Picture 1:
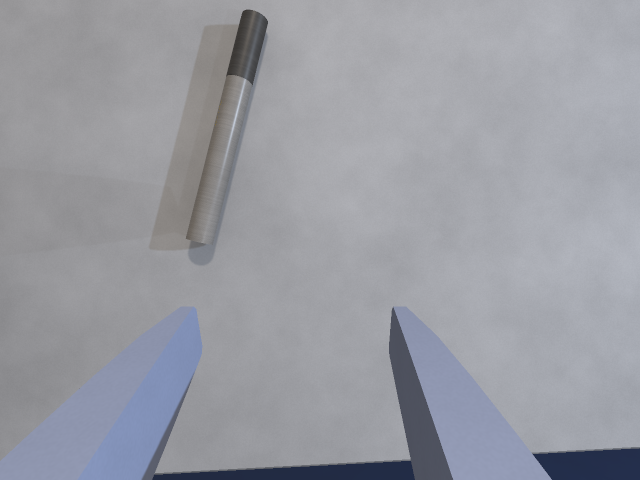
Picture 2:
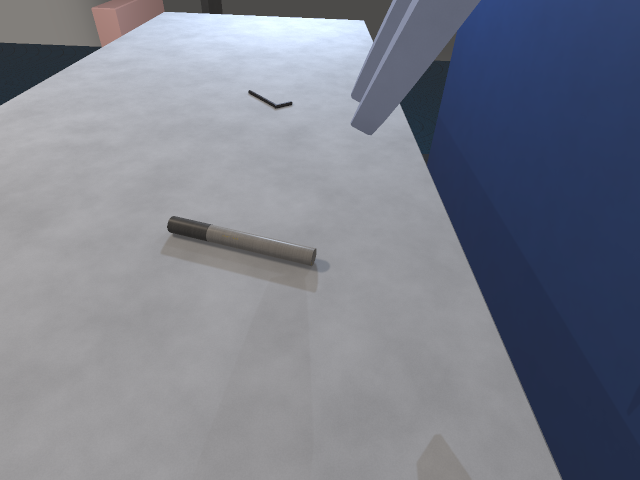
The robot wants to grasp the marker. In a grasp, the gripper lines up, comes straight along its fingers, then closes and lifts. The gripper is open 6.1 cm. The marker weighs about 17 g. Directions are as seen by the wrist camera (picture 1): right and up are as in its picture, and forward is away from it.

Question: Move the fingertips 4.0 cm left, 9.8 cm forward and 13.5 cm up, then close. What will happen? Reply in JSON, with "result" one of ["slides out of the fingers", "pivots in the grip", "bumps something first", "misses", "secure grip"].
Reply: {"result": "slides out of the fingers"}

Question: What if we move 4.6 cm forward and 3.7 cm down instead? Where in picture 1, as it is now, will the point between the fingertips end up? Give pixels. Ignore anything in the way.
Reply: (301, 387)

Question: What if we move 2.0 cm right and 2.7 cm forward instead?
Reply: (349, 312)
